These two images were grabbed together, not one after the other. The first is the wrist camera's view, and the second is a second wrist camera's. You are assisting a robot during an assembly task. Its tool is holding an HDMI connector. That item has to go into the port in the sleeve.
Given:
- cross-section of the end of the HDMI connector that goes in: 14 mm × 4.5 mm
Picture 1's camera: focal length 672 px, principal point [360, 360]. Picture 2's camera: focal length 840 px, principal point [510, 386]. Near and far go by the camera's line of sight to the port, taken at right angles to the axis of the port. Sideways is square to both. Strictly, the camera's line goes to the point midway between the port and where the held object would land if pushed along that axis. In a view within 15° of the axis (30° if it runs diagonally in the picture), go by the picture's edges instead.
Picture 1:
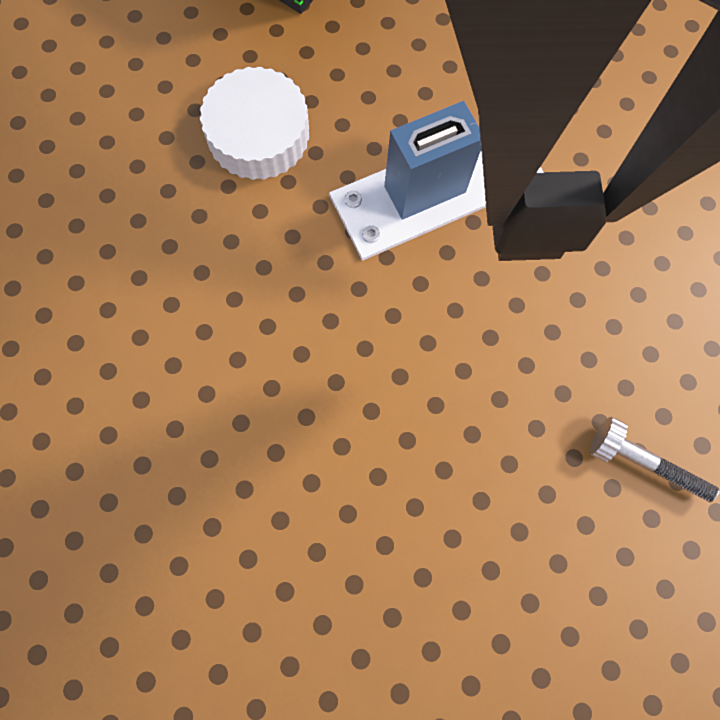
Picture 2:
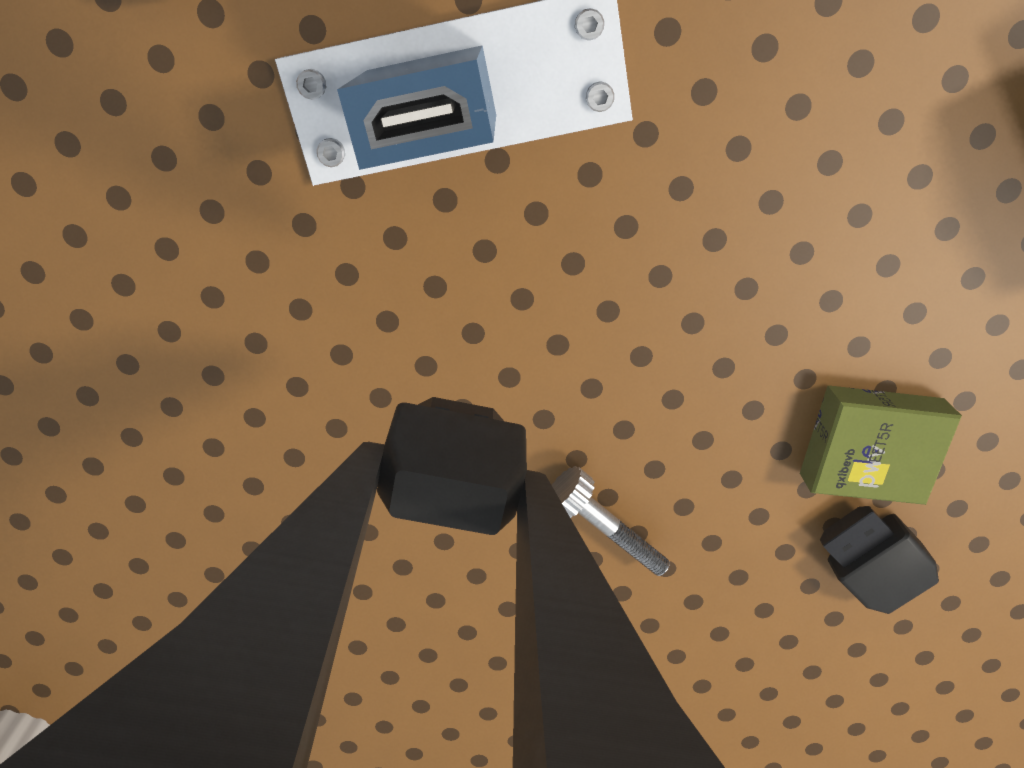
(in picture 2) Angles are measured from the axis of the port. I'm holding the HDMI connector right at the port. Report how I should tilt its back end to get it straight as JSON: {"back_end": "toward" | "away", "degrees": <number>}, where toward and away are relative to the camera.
{"back_end": "away", "degrees": 2}
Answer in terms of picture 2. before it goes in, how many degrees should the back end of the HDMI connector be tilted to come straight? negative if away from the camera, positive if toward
-2°
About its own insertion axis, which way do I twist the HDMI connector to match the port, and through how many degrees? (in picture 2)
Counterclockwise, through 23 degrees.
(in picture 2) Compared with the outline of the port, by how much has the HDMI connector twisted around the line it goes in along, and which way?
Clockwise, 23°.
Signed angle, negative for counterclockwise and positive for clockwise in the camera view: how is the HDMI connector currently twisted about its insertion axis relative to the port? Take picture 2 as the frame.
23°
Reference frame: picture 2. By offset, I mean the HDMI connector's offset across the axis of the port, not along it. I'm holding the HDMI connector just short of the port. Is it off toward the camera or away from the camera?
It's off away from the camera.
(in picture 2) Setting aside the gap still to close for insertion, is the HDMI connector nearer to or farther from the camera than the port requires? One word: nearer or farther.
farther
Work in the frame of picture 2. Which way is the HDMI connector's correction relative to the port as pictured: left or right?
Left
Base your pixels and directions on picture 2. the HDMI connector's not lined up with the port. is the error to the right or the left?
to the right
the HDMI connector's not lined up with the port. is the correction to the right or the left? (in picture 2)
to the left
